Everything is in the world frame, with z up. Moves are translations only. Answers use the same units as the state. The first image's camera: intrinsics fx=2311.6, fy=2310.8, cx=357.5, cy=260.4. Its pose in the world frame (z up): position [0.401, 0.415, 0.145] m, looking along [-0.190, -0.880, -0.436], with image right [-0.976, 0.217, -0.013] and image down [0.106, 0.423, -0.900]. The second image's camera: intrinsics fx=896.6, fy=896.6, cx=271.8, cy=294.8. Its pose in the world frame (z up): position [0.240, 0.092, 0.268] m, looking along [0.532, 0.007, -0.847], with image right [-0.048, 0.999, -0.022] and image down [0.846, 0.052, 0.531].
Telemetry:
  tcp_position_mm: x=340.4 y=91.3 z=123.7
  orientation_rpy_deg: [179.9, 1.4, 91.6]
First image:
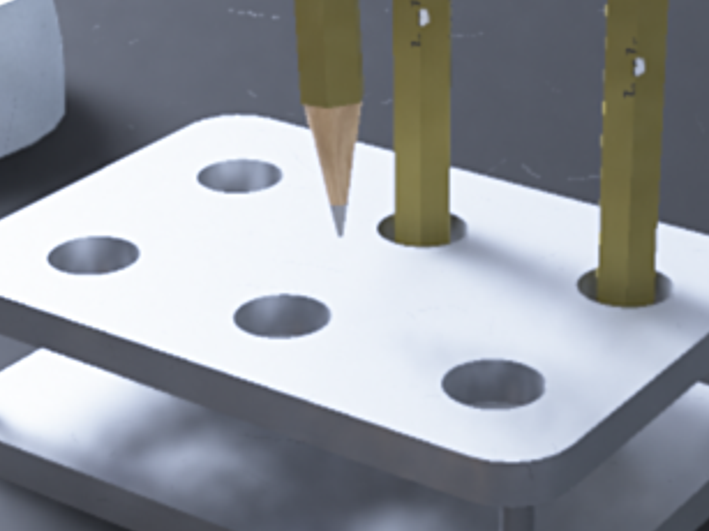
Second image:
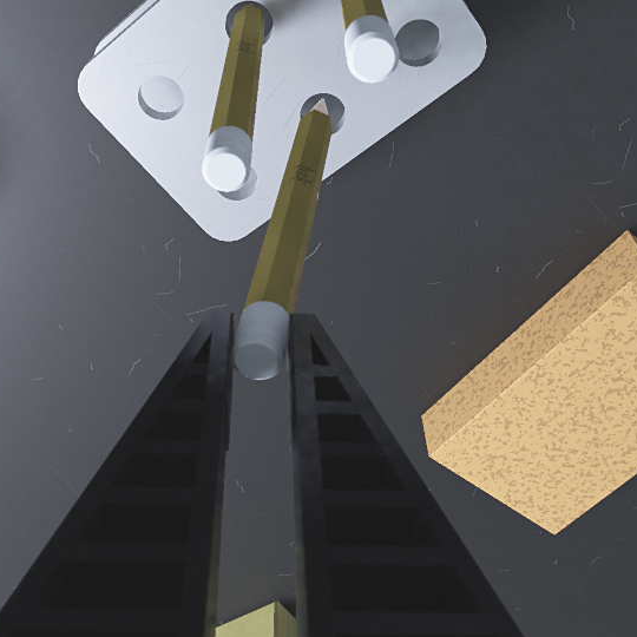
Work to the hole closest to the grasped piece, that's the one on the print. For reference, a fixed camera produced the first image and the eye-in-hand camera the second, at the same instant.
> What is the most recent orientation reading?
[179.9, 1.4, 91.6]
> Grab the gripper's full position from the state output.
x=340.4 y=91.3 z=123.7
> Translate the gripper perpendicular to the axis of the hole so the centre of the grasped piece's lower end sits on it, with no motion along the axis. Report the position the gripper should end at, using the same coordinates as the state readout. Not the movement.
x=349.9 y=92.4 z=123.7
